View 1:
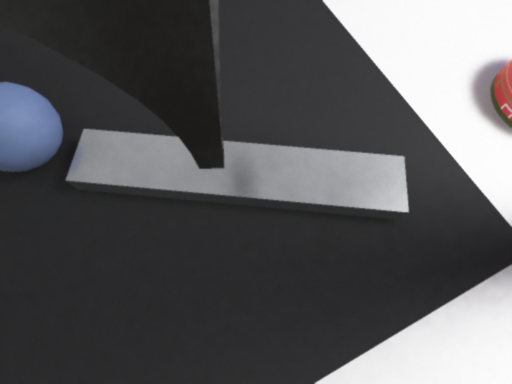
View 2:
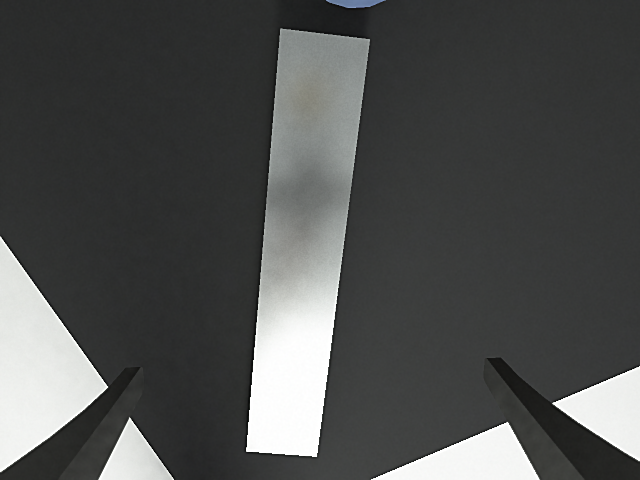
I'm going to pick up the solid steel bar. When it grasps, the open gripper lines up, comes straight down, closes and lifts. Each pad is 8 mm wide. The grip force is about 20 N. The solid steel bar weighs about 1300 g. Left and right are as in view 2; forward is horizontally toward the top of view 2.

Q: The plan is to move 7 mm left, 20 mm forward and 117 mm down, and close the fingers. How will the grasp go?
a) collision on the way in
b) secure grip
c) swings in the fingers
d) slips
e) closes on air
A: c

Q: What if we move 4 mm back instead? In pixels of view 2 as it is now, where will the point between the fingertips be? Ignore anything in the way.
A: [314, 383]

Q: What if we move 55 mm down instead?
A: [313, 303]

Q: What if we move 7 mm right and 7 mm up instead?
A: [337, 384]

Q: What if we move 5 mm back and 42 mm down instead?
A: [313, 327]
